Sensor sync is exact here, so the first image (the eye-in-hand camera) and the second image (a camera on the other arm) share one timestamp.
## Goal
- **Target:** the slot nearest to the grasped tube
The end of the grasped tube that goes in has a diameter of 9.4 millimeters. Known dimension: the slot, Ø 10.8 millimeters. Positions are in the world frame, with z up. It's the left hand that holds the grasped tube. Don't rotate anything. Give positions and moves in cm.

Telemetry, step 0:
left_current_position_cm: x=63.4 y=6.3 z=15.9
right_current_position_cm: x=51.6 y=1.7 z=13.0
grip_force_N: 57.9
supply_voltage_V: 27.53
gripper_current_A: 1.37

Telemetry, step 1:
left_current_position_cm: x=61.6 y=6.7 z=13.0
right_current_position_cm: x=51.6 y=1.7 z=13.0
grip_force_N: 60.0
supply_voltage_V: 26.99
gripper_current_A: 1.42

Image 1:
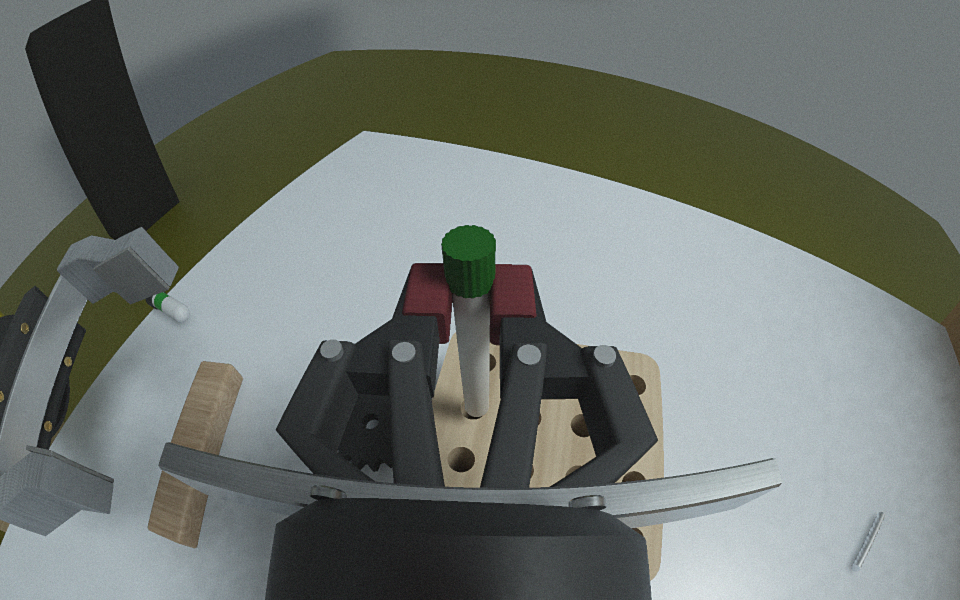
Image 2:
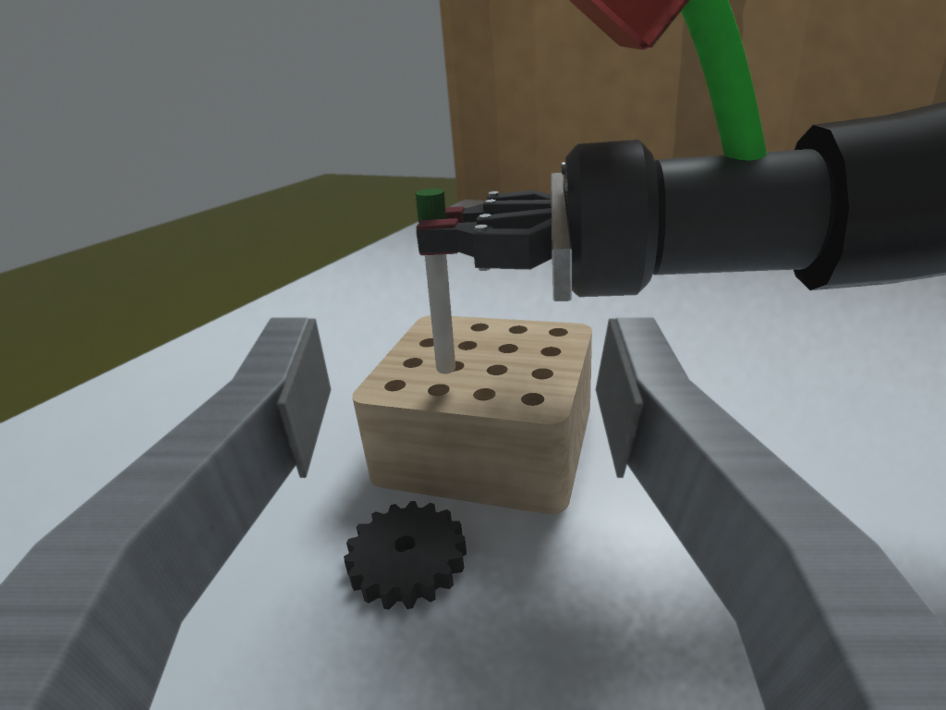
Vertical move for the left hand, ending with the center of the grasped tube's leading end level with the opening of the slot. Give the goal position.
x=61.6 y=6.7 z=12.0

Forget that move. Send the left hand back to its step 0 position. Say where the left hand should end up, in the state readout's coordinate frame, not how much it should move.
x=63.4 y=6.3 z=15.9

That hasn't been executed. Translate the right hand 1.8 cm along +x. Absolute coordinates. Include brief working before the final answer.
Now at x=51.6 y=1.7 z=13.0
Move by x=1.8 y=0.0 z=0.0
x: 51.6 + 1.8 = 53.4
y: 1.7 + 0.0 = 1.7
z: 13.0 + 0.0 = 13.0
Answer: x=53.4 y=1.7 z=13.0
